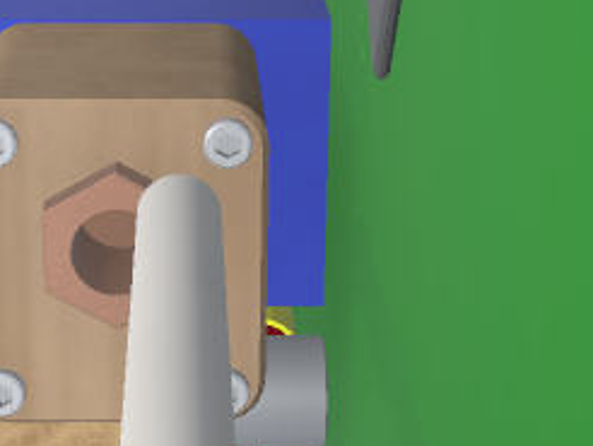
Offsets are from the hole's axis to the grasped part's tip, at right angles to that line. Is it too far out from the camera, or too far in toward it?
Too far in toward the camera, 7.7 mm.
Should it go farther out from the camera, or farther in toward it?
Farther out from the camera, 7.7 mm.
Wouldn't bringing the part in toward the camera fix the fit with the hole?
No
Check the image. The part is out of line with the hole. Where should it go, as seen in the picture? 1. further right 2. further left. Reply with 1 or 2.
2
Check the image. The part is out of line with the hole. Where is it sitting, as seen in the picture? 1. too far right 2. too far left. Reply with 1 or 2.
1
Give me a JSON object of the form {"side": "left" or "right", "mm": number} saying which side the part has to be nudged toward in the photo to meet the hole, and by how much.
{"side": "left", "mm": 7.8}
